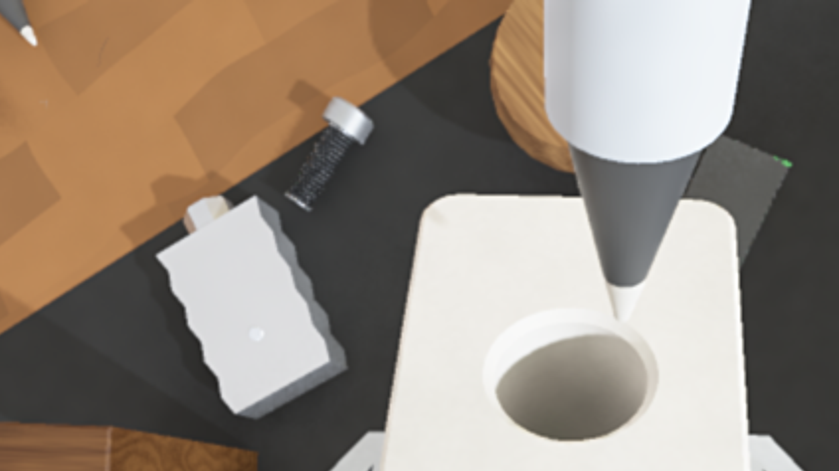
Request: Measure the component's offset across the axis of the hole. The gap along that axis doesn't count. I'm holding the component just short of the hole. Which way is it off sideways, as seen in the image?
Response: Right.
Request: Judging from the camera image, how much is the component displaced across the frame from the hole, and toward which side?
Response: 3.6 mm toward the right
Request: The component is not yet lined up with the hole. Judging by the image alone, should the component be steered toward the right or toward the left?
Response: Toward the left
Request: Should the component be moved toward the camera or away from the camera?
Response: toward the camera
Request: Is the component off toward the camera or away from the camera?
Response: away from the camera
